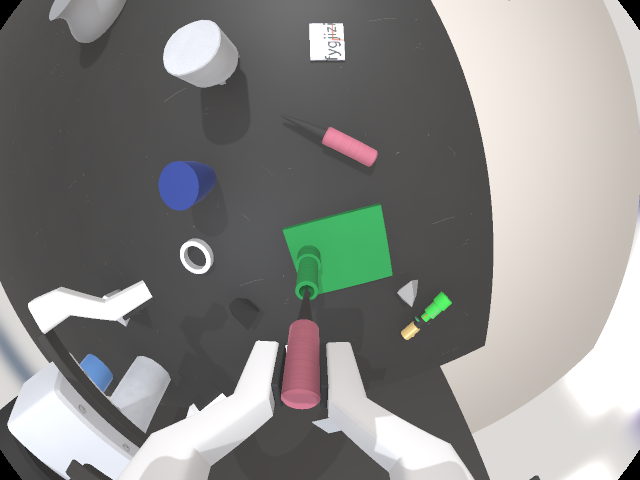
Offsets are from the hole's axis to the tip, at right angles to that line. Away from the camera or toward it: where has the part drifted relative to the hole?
Toward it

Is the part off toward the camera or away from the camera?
toward the camera

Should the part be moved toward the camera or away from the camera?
away from the camera
